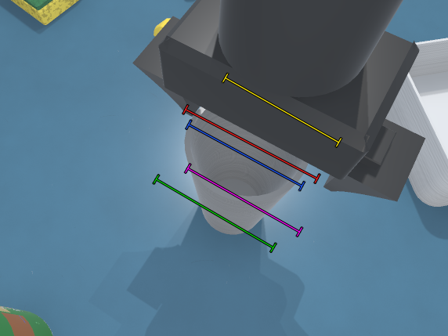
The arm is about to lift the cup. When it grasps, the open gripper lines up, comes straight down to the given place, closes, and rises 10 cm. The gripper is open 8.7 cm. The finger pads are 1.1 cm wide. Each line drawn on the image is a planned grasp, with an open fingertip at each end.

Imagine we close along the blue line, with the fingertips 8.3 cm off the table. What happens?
It's held firmly, and lifts cleanly.
